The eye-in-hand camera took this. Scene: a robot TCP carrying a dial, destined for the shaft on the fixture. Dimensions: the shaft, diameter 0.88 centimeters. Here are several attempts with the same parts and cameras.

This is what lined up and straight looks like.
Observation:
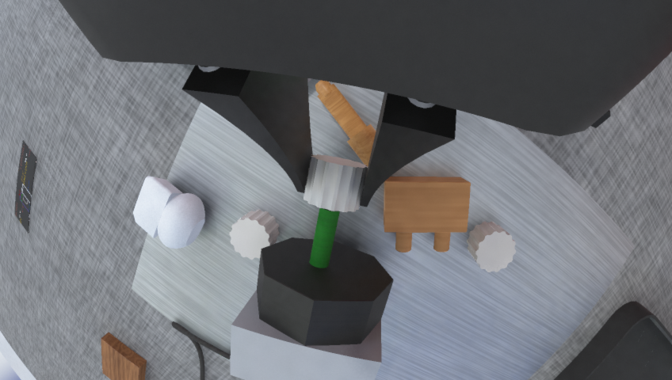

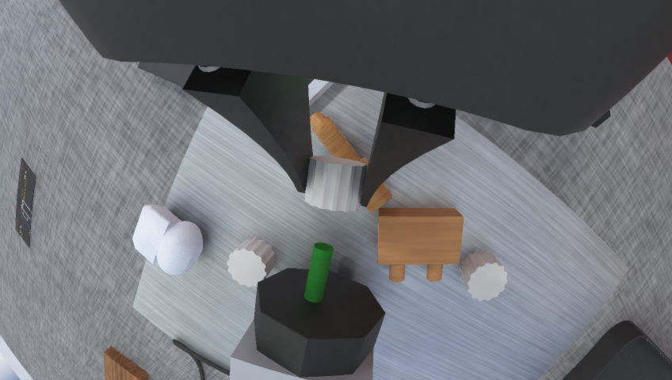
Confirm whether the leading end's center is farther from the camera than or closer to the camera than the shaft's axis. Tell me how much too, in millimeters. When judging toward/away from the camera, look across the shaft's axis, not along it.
farther, 2.0 mm

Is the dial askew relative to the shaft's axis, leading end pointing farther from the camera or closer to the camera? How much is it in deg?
0°
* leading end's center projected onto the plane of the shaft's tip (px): [324, 244]
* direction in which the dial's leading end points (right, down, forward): [-0.14, 0.97, 0.21]

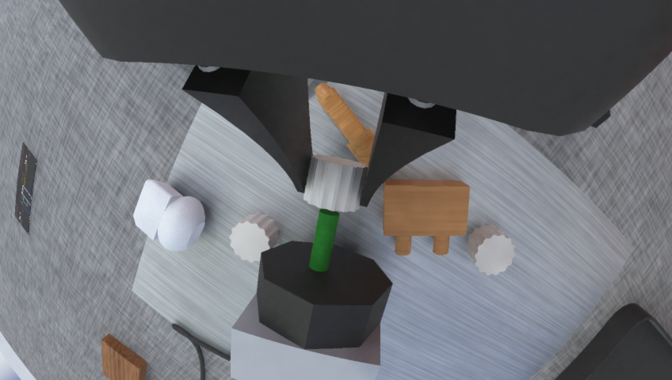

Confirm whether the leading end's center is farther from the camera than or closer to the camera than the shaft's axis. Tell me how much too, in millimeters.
0.0 mm

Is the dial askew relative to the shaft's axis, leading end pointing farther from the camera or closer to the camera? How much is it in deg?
0°
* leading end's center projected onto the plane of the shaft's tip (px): [329, 212]
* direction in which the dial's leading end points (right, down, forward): [-0.19, 0.96, 0.21]

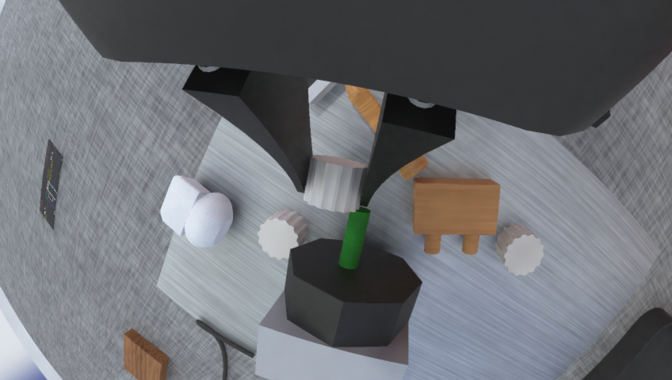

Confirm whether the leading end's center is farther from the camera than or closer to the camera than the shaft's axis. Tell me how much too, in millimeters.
farther, 0.1 mm

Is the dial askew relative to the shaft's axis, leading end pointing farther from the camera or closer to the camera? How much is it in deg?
0°
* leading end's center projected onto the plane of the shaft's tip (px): [331, 203]
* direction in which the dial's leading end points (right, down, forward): [-0.19, 0.96, 0.23]

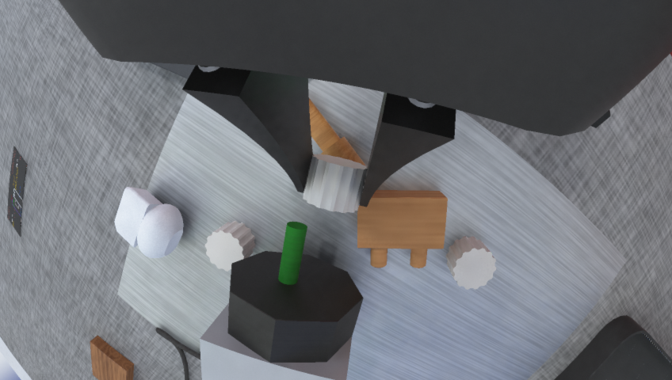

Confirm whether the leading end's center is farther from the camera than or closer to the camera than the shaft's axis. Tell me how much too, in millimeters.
farther, 4.8 mm

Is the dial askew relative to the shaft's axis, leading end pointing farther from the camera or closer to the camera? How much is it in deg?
farther, 1°
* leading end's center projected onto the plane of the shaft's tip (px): [325, 226]
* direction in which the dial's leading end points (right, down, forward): [-0.23, 0.95, 0.23]

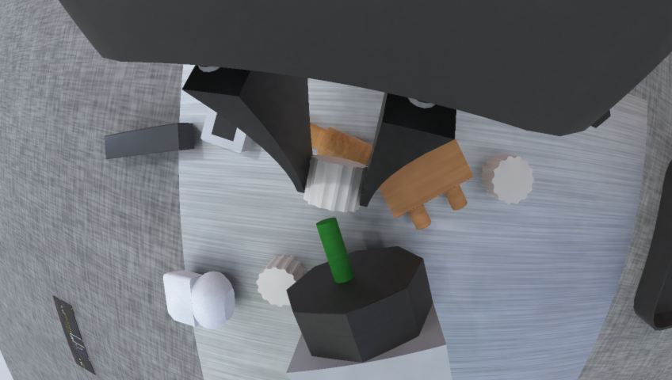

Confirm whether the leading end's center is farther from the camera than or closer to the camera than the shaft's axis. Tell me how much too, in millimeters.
farther, 4.9 mm

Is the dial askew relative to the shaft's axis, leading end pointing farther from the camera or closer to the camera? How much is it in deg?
farther, 8°
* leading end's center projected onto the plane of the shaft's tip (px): [335, 215]
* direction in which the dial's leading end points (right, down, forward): [-0.19, 0.96, 0.21]

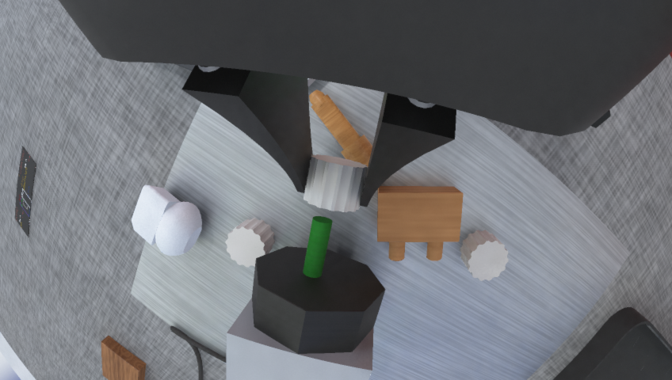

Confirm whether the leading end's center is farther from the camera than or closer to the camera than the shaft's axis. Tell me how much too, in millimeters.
closer, 0.9 mm

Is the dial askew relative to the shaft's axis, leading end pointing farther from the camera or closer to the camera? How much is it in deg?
0°
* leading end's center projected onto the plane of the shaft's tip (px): [327, 221]
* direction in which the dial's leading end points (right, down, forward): [-0.19, 0.96, 0.21]
